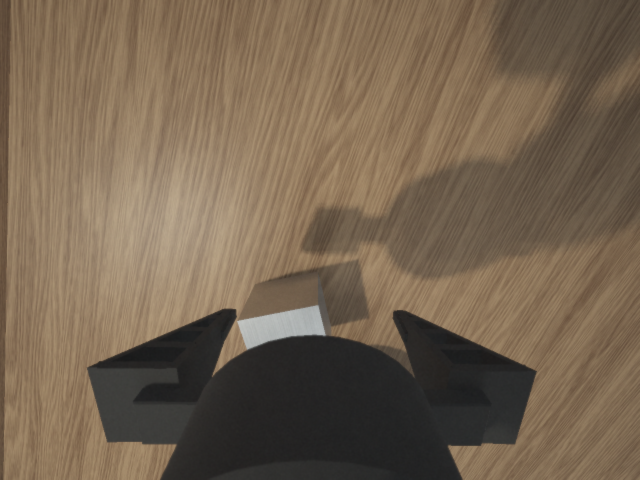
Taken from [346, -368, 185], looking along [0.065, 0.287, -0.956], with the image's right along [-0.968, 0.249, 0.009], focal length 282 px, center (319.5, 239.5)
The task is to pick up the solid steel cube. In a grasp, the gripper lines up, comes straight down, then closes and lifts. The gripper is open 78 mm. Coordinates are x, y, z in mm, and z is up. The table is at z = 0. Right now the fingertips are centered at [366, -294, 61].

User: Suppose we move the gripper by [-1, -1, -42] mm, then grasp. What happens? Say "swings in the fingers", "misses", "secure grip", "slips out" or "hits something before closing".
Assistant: slips out

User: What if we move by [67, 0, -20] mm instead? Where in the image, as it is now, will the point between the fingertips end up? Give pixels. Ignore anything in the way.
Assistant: [204, 320]

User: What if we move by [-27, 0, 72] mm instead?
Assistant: [416, 444]

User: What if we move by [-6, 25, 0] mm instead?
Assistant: [337, 352]

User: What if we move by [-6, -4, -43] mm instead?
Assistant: [323, 268]

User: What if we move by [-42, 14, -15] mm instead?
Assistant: [394, 303]

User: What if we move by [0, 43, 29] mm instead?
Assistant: [339, 431]
